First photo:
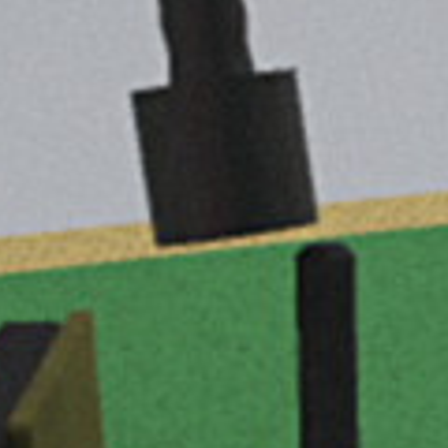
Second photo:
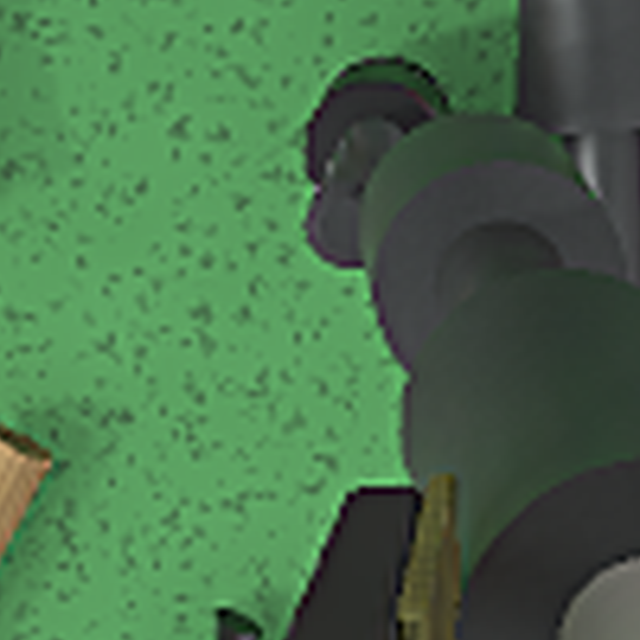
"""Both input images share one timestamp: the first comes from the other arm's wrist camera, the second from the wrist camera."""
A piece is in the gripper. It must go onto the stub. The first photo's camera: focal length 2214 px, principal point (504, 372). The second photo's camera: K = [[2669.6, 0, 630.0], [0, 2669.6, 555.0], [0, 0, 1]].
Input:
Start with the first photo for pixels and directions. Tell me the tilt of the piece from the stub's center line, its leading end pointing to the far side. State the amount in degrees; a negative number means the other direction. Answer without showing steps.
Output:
-6

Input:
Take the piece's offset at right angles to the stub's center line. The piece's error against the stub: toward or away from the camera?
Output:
Toward

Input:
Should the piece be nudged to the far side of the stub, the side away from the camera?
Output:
Yes

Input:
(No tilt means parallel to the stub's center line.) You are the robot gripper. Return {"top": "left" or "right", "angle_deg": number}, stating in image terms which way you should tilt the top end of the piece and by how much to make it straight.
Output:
{"top": "right", "angle_deg": 7}

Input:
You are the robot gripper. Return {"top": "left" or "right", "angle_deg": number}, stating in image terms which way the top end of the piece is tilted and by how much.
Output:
{"top": "left", "angle_deg": 7}

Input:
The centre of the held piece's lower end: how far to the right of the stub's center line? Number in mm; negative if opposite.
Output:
-9.3

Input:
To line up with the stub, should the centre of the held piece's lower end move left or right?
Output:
right
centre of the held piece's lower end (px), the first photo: (237, 234)
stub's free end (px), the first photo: (324, 243)
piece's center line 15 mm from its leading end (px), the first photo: (215, 95)
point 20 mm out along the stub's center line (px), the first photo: (320, 58)
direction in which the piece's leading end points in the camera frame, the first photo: [0.14, 0.98, 0.13]
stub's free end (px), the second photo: (348, 227)
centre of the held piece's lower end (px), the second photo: (475, 227)
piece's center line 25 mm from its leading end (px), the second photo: (514, 320)
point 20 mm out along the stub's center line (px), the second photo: (335, 264)
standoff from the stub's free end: 1.5 mm
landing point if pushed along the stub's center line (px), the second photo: (475, 225)
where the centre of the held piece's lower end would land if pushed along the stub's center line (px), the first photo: (238, 248)
